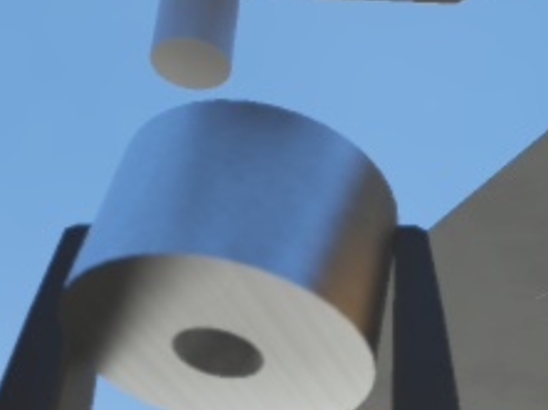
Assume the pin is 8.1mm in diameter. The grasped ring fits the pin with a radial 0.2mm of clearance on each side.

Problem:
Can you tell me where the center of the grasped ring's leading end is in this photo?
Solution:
(261, 205)

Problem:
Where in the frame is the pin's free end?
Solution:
(190, 64)

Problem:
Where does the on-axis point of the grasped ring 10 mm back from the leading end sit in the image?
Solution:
(239, 280)

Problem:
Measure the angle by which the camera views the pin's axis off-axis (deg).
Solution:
51

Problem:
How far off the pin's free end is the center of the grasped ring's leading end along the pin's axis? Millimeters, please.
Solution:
11.2 mm

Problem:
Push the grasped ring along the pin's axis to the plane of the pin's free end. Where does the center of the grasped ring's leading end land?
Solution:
(269, 117)

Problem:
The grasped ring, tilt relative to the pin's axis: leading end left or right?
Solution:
right

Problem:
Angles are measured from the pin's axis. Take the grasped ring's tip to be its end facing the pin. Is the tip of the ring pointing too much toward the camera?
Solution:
No

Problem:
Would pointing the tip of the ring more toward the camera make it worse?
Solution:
No

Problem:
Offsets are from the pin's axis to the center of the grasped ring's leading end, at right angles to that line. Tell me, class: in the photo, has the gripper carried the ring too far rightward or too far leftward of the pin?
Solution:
It has carried it too far rightward.

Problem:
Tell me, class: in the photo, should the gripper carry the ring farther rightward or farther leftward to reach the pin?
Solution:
It should carry it farther leftward.

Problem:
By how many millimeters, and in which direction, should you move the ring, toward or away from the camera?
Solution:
6.9 mm toward the camera
